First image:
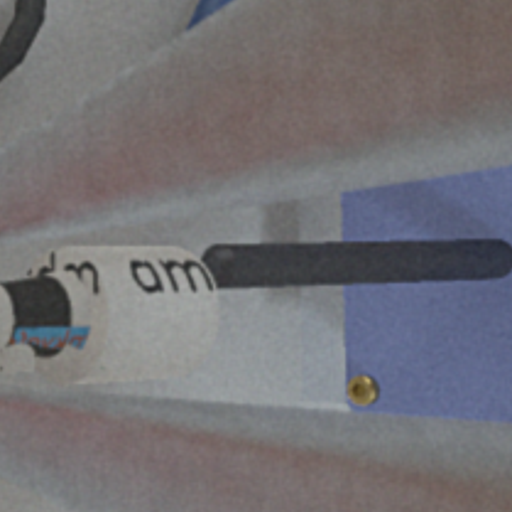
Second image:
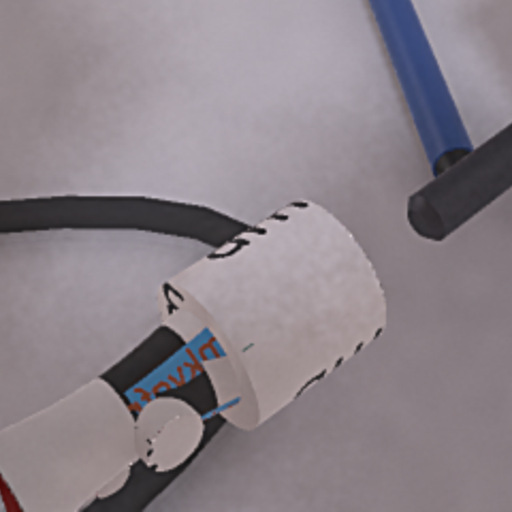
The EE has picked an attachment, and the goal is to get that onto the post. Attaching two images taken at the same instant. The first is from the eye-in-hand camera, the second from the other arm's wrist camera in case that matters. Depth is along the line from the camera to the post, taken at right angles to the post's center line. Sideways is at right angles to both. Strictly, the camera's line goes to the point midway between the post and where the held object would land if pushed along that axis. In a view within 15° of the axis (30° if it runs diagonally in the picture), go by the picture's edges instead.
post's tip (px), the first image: [209, 267]
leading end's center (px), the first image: [167, 312]
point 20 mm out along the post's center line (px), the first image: [108, 269]
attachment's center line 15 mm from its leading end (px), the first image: [83, 315]
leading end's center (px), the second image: [335, 268]
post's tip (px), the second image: [418, 223]
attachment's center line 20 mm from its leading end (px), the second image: [199, 361]
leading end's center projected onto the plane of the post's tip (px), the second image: [448, 184]
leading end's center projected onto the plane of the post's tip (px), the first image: [271, 307]

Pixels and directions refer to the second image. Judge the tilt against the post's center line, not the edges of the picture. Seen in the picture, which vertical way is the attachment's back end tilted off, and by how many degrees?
Up, 2°

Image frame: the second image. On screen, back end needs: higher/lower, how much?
Lower, 2°

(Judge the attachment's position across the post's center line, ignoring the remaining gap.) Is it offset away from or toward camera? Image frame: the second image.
Toward

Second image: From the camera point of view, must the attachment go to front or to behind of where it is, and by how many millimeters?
To behind, 13.8 mm

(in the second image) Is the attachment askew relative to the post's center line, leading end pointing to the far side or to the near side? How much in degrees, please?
1 degree to the far side

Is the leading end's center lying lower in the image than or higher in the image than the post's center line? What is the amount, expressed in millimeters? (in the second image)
1.8 mm higher

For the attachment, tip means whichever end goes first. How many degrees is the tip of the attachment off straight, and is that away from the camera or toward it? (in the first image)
2°, away from the camera

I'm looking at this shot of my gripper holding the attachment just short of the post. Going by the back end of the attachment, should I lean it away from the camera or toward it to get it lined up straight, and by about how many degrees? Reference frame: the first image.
Away from the camera, 2°

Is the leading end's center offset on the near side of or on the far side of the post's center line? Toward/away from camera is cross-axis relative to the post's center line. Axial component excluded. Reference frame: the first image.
near side

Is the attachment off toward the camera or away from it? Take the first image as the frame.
toward
